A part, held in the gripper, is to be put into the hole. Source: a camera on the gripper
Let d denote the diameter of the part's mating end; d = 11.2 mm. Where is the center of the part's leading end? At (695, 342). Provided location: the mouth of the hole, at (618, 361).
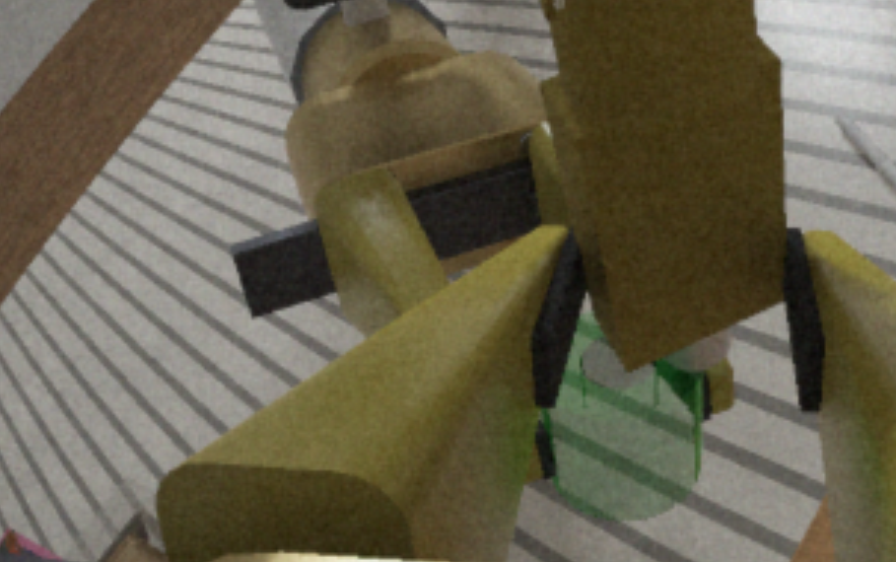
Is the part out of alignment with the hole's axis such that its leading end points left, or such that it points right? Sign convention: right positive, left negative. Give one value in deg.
5

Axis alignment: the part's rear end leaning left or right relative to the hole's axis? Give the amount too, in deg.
Left, 5 degrees

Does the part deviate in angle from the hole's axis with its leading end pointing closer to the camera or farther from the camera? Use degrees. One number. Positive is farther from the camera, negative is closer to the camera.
9

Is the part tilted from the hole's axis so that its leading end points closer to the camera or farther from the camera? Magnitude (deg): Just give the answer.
Farther, 9 degrees

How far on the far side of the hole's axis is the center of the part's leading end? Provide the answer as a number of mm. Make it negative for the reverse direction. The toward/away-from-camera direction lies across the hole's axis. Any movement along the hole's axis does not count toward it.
0.4

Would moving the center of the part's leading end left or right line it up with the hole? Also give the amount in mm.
Left, 11.7 mm

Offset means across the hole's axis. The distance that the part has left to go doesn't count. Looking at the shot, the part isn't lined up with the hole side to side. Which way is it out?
Right

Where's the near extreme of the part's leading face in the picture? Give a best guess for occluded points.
(697, 371)

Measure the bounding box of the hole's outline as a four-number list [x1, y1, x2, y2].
[580, 334, 657, 389]

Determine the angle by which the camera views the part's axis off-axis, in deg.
37 degrees

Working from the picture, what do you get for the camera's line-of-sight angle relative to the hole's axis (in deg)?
45 degrees

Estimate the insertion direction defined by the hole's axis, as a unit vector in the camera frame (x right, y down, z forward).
[0.00, 0.76, 0.65]

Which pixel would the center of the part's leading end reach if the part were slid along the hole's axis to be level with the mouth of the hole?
(695, 357)
